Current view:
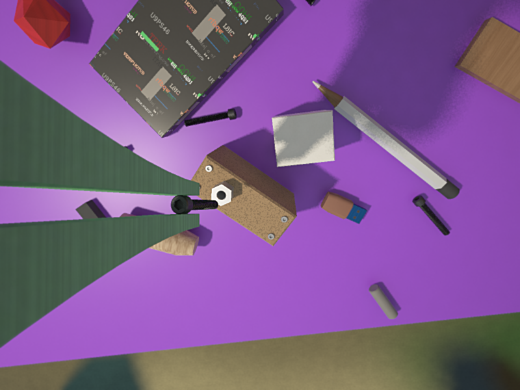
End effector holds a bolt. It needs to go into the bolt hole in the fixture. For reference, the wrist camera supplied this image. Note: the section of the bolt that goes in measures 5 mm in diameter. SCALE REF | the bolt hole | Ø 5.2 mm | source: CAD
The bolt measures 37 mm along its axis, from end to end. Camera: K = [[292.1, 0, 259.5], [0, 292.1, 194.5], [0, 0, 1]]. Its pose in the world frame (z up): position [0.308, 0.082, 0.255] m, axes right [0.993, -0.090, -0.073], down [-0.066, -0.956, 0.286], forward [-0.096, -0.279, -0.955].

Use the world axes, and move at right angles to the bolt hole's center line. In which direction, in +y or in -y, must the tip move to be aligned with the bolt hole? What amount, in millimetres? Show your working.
Move right ≈ 0.7 mm, along [1.00, -0.09, 0.00]
Move down in the image ≈ -0.7 mm, along [-0.09, -1.00, 0.00]
y: 0.7 × -0.09 + -0.7 × -1.0 = 0.6 mm
So: +y, 0.6 mm

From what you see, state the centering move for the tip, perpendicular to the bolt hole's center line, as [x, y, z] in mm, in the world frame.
[0.8, 0.6, 0.0]

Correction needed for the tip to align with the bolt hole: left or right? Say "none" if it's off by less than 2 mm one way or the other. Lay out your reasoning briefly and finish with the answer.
Tip at (214, 204), bolt hole at (221, 195)
Gap along the axis ≈ 14.9 mm
Pushed straight in, it lands at (220, 196)
Its miss has a component of 1.3 px left
Scale that way ≈ 1.74 px/mm
Offset = 1.3 / 1.74 = 0.7 mm
So: none

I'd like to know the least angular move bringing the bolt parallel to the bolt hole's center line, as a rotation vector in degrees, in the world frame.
[19, 7, 0]

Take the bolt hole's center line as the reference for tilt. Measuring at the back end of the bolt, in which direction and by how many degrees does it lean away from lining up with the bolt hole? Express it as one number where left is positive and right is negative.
+9°

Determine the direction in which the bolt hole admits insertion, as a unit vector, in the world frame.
[0.00, 0.00, -1.00]

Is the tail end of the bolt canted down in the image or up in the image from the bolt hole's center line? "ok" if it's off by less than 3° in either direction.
Up

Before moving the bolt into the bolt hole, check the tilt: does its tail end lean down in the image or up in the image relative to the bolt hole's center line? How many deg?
Up, 18°

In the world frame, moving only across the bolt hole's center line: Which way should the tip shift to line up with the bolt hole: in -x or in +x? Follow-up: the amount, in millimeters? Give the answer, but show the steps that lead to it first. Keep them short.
Move right ≈ 0.7 mm, along [1.00, -0.09, 0.00]
Move down in the image ≈ -0.7 mm, along [-0.09, -1.00, 0.00]
x: 0.7 × 1.0 + -0.7 × -0.09 = 0.8 mm
So: +x, 0.8 mm

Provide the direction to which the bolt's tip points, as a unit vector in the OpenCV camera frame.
[0.22, 0.03, 0.97]

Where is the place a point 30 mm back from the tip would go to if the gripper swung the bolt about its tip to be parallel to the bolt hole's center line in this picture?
(198, 227)

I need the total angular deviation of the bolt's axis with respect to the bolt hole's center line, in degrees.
20°
